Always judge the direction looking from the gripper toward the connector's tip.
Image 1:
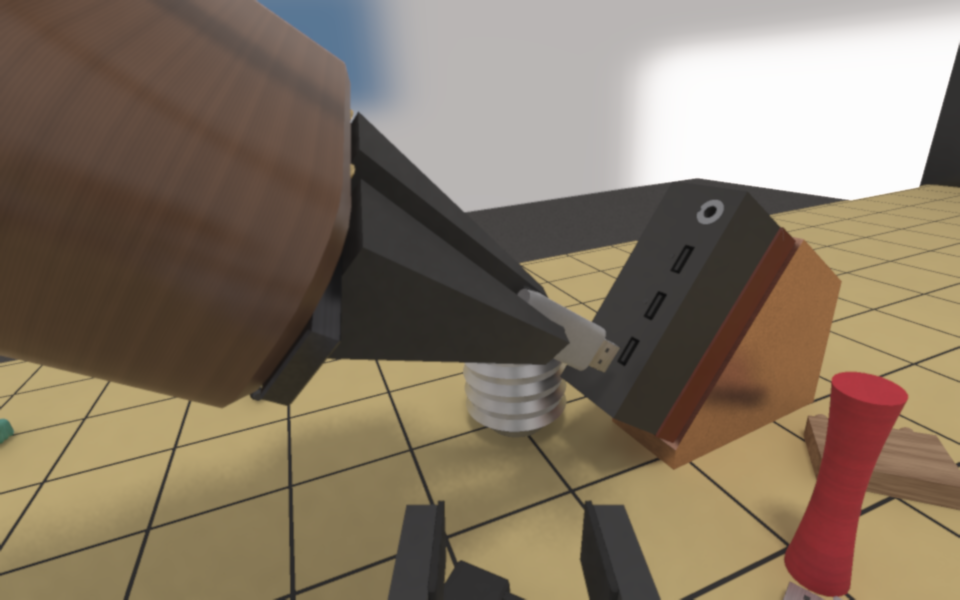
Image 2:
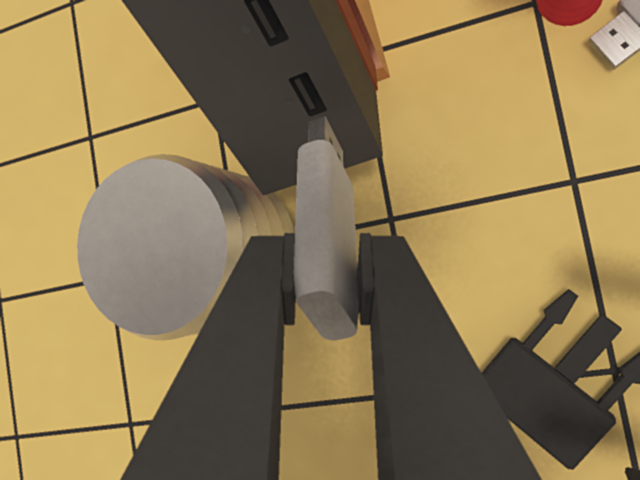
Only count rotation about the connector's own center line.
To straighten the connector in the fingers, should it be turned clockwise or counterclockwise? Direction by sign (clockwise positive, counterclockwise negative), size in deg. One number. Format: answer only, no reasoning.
22
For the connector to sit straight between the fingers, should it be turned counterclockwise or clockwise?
Clockwise
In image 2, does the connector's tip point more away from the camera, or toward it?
Away
